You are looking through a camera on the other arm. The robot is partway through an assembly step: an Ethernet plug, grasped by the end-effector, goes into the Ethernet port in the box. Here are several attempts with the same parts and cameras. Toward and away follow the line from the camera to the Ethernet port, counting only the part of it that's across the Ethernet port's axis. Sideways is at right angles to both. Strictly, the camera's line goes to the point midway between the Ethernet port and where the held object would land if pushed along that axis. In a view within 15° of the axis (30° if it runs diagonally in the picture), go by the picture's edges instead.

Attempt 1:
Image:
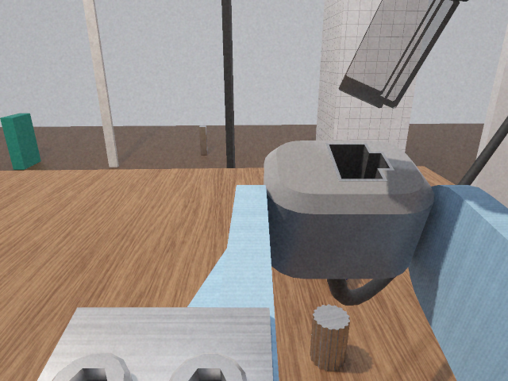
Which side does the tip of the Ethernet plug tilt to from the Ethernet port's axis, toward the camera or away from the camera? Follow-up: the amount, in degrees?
6° toward
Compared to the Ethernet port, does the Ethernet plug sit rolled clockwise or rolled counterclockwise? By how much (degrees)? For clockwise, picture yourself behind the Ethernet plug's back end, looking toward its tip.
20° clockwise
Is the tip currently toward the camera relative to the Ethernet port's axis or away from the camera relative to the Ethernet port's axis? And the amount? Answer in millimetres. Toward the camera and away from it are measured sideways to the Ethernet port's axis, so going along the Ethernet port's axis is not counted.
1 mm toward
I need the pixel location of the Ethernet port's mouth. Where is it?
(353, 160)
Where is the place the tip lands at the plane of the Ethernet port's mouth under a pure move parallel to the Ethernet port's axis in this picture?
(348, 163)
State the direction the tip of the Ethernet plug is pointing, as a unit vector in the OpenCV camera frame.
[-0.32, 0.77, 0.55]

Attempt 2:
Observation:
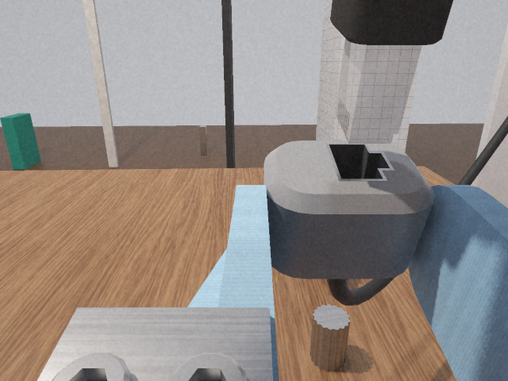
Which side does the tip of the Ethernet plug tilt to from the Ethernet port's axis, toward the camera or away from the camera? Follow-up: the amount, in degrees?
0°
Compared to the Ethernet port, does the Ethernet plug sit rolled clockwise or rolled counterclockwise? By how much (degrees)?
0°
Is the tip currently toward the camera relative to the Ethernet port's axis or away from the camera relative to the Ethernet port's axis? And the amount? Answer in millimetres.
0 mm
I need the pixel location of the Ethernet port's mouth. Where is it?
(353, 160)
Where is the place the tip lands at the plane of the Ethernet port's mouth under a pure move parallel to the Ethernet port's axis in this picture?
(353, 160)
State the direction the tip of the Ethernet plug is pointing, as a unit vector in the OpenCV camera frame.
[0.00, 0.81, 0.59]

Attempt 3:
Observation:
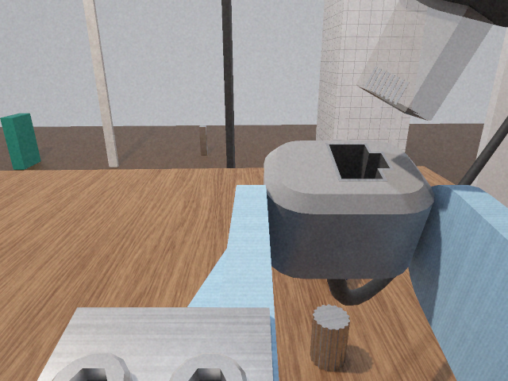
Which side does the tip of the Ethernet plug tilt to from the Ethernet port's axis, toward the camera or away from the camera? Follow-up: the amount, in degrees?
14° toward
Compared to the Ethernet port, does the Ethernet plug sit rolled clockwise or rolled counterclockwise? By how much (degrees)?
24° counterclockwise
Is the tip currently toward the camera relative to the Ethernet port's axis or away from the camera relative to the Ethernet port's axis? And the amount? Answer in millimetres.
2 mm away
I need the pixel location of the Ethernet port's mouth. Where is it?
(353, 160)
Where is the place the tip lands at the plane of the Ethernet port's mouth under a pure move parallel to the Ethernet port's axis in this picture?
(377, 159)
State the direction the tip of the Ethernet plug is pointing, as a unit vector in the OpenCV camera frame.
[-0.36, 0.82, 0.45]

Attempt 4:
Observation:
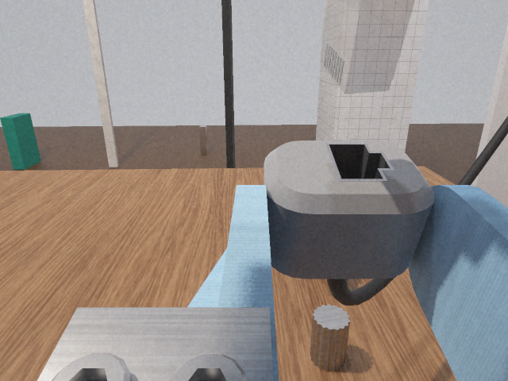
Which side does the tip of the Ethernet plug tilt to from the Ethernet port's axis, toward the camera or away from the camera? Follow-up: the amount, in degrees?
5° away
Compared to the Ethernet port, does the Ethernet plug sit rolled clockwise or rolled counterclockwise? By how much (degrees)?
9° counterclockwise
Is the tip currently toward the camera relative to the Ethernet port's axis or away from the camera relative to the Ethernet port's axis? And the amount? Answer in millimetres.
1 mm toward
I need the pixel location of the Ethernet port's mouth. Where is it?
(353, 160)
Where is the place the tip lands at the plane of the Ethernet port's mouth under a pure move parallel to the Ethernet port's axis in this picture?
(337, 161)
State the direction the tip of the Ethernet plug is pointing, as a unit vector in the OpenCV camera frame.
[0.00, 0.75, 0.66]
